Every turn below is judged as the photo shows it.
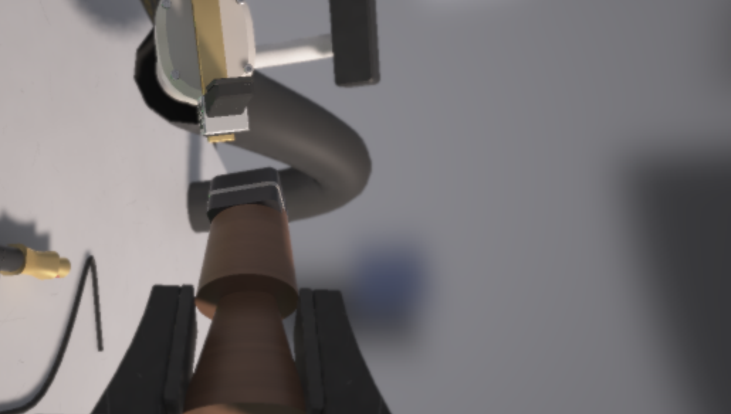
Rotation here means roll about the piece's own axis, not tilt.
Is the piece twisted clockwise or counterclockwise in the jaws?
counterclockwise

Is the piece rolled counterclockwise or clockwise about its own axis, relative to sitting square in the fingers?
counterclockwise
